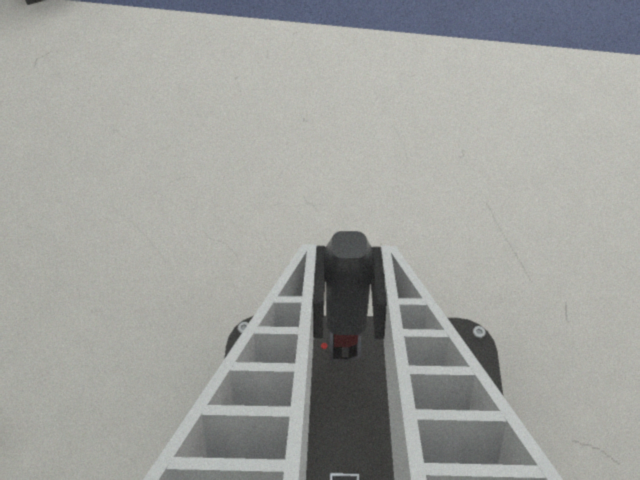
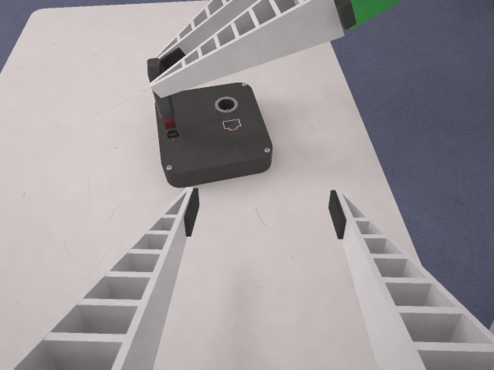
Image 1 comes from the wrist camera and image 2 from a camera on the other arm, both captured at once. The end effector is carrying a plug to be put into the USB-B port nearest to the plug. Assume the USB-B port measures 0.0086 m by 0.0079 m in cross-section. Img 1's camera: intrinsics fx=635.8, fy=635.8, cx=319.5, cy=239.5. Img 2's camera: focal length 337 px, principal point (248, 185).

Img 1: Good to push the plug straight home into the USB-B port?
Yes. It's lined up and straight, so guide it straight in.
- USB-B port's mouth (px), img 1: (345, 346)
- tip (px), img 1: (345, 335)
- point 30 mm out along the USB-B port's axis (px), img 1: (347, 305)
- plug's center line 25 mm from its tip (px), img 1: (347, 299)
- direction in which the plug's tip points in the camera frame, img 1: [0.02, 0.53, 0.85]
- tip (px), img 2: (170, 125)
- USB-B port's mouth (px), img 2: (172, 133)
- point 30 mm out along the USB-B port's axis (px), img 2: (164, 103)
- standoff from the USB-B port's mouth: 8.7 mm
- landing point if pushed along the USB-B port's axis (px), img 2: (172, 133)
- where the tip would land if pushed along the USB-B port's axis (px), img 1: (345, 346)
